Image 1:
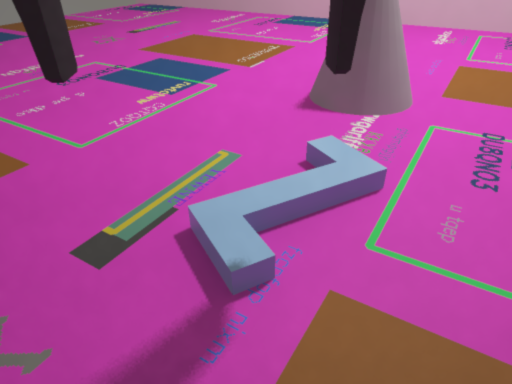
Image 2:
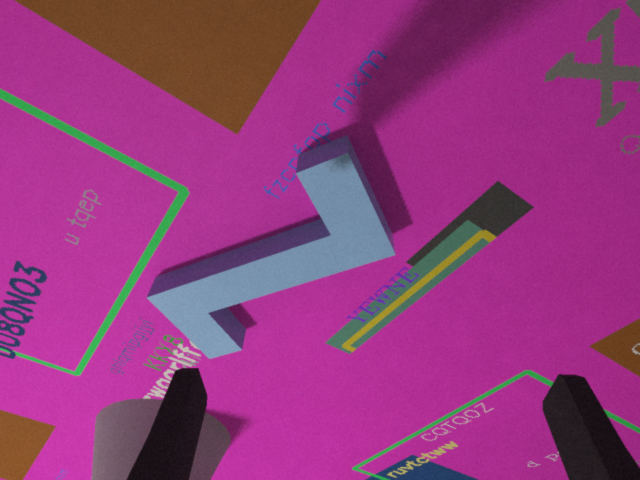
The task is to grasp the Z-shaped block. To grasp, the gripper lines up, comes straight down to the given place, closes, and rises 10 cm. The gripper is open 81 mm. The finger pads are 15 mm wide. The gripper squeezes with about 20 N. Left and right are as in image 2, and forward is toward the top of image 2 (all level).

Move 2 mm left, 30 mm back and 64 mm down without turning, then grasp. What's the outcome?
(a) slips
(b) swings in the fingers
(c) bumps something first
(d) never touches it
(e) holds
c

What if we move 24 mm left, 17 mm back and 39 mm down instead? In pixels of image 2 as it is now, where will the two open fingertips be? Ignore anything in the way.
(168, 306) and (414, 309)

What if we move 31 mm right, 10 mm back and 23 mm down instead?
(332, 335) and (617, 339)
